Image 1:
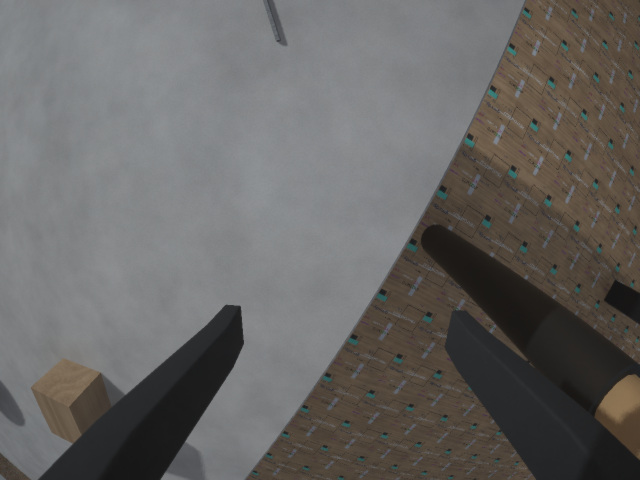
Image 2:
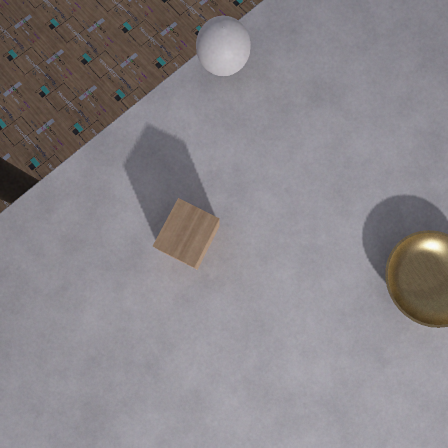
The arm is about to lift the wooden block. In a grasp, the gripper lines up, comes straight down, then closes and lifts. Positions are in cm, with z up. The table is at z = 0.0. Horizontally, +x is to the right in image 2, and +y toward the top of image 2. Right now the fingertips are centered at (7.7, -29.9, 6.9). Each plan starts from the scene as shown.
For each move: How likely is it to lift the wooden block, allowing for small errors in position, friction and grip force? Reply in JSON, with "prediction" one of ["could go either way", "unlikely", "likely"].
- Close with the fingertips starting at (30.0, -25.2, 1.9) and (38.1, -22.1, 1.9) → {"prediction": "unlikely"}
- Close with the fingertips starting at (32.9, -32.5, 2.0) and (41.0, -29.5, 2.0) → {"prediction": "unlikely"}
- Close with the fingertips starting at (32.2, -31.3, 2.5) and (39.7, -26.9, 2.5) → {"prediction": "unlikely"}
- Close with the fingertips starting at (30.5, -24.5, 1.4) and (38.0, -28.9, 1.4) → {"prediction": "likely"}
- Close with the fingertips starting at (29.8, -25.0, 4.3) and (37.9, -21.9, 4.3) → {"prediction": "unlikely"}
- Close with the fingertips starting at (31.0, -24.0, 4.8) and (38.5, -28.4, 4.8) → {"prediction": "likely"}
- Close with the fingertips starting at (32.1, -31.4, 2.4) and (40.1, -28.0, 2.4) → {"prediction": "unlikely"}
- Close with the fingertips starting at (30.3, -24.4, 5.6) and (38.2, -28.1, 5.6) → {"prediction": "unlikely"}
